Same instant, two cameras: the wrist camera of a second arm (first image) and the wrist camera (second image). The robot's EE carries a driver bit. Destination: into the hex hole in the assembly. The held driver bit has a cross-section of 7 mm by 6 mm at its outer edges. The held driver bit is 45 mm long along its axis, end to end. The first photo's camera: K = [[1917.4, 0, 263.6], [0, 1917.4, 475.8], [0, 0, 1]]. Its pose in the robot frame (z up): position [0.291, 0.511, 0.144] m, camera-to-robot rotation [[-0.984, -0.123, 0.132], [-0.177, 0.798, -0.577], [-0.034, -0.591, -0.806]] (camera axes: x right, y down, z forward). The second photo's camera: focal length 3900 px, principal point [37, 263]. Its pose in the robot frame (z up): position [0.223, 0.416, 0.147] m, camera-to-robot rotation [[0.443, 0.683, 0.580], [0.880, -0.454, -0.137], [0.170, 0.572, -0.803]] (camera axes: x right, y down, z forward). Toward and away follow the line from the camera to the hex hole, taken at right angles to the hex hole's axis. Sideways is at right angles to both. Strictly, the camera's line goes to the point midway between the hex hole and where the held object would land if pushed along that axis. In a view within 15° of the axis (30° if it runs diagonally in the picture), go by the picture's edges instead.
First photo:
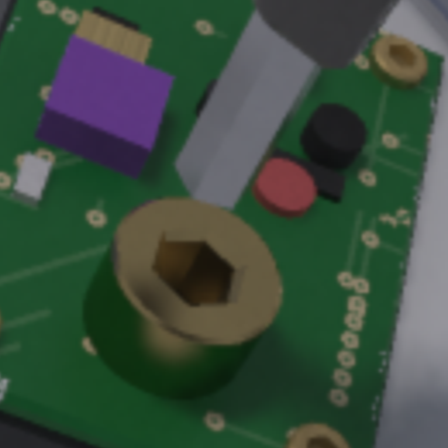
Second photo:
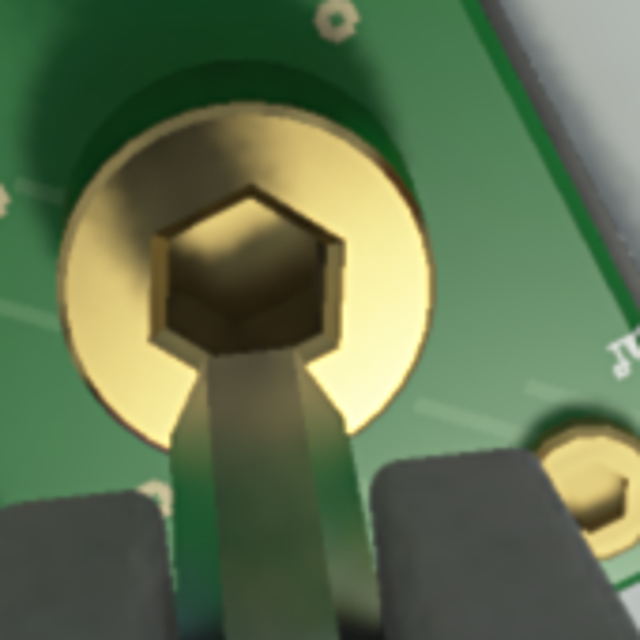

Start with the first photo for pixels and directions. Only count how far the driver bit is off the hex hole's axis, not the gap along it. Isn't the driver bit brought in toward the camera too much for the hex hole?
No
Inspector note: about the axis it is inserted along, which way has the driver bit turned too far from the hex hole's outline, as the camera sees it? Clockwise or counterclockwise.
clockwise
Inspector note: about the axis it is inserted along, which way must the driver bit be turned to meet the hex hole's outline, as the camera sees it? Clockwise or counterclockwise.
counterclockwise
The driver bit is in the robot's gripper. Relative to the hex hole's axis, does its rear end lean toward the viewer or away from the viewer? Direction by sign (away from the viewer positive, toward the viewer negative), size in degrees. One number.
0
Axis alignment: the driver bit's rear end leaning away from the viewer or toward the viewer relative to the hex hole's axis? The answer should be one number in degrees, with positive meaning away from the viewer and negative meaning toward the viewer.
0
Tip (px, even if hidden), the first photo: [212, 179]
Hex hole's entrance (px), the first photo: [199, 266]
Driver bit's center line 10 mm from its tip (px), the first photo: [254, 101]
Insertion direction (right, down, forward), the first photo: [-0.36, 0.49, 0.79]
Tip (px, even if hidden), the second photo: [256, 423]
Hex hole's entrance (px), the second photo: [246, 291]
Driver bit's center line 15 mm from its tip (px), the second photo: [271, 547]
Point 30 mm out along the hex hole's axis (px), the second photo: [274, 520]
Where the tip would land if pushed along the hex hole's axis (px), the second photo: [249, 357]
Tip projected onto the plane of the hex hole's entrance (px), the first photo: [175, 245]
